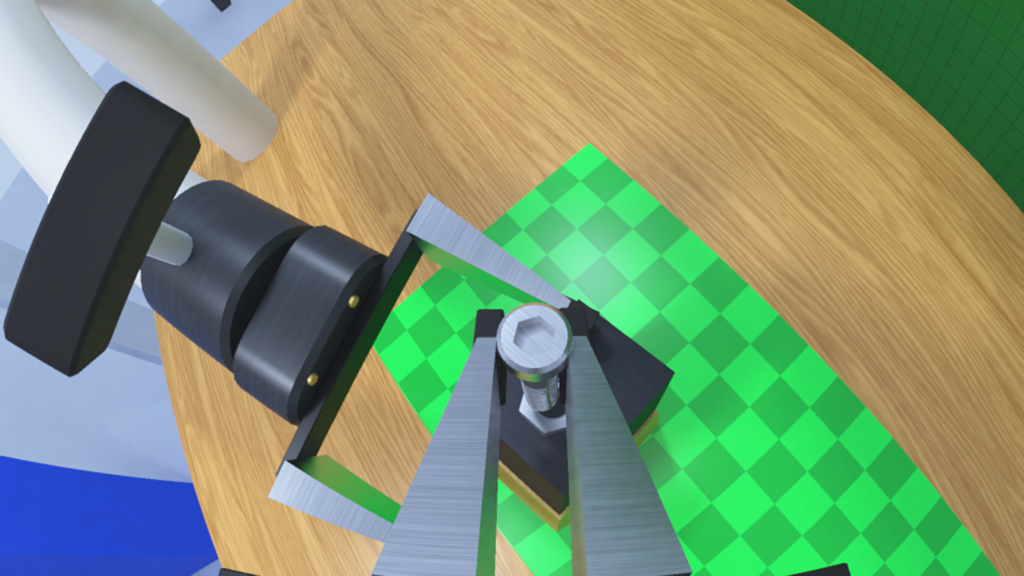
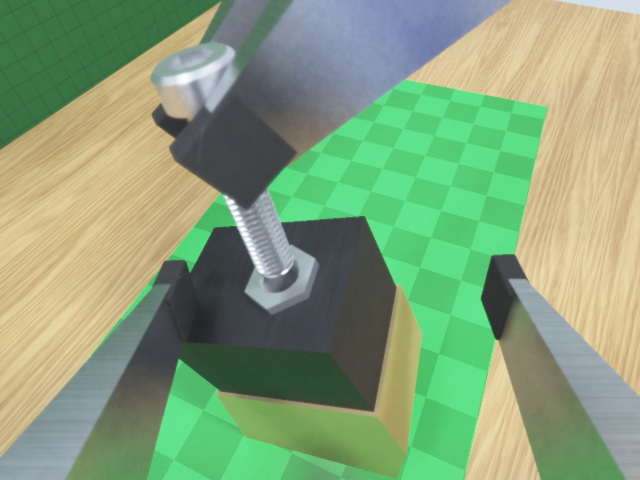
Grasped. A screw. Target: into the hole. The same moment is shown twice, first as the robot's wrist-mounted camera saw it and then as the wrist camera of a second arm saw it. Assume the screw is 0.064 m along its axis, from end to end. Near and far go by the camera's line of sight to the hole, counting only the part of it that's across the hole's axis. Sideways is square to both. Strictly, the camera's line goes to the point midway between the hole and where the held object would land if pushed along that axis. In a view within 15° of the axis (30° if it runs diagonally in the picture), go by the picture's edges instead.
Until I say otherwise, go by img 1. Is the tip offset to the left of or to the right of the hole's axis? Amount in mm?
4.1 mm left
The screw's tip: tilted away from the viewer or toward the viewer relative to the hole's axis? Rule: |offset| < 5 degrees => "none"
away
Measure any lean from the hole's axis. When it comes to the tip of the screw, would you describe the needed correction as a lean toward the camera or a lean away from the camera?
Toward
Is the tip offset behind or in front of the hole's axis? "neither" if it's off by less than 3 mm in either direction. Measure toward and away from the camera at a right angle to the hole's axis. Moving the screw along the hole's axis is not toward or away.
neither
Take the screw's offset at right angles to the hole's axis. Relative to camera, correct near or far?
Far
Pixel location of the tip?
(541, 395)
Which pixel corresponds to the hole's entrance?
(552, 401)
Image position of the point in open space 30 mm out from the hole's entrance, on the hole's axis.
(554, 366)
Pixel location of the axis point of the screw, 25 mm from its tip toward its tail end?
(539, 377)
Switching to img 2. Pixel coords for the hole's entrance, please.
(279, 275)
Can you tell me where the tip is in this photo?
(275, 264)
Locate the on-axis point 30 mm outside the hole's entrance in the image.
(233, 212)
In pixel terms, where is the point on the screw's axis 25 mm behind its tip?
(249, 202)
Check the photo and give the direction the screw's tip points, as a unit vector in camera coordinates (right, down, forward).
[0.21, 0.71, 0.67]
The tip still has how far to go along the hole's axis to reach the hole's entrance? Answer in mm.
8.6 mm
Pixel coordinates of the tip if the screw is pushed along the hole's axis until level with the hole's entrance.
(287, 280)
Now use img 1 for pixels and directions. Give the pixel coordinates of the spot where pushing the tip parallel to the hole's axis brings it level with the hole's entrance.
(541, 404)
